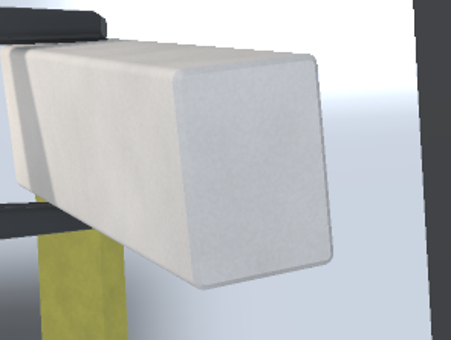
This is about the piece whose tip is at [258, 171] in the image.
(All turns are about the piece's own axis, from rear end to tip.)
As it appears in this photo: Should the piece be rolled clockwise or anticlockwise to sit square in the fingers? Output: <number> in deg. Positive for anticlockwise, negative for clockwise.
-7
